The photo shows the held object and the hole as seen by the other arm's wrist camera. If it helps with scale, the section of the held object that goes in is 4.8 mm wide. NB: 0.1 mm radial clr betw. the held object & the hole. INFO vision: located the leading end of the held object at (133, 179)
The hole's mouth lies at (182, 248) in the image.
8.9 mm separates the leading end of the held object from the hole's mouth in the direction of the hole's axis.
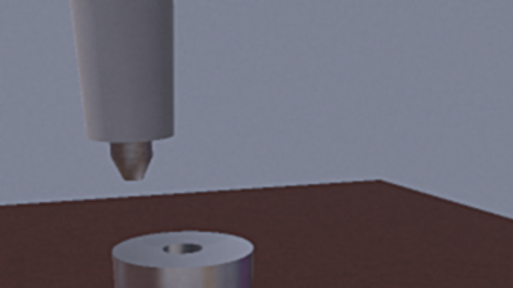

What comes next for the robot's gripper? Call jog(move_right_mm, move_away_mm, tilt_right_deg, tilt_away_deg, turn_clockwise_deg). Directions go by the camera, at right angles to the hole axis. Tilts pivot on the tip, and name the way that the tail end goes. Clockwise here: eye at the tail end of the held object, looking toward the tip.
jog(5.4, 2.6, 0, 0, 0)
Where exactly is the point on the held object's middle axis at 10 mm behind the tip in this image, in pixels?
(127, 85)
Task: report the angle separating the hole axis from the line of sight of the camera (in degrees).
76
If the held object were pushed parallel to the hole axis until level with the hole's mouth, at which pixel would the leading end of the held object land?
(138, 255)
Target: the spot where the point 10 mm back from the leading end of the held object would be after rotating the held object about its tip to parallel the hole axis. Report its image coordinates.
(127, 85)
